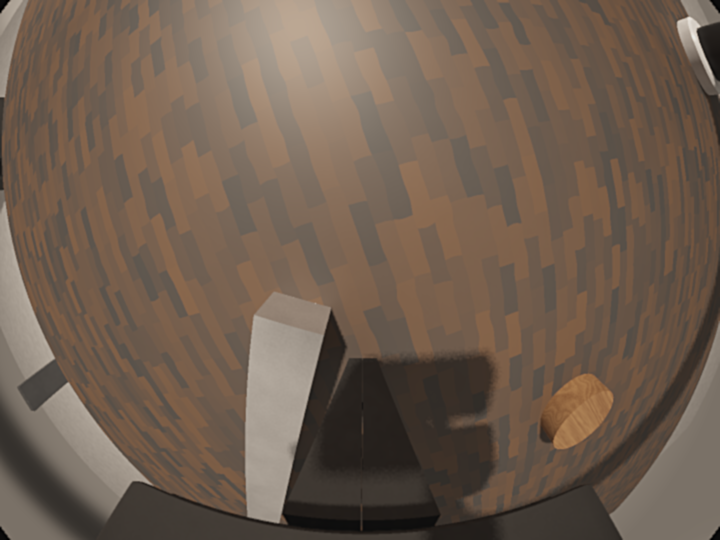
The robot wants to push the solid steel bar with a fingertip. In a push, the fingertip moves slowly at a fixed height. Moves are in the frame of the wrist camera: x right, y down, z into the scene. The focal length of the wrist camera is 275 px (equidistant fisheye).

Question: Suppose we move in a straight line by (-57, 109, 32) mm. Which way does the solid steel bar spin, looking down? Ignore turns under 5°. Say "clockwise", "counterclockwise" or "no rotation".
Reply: no rotation

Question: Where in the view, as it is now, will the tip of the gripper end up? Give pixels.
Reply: (286, 479)
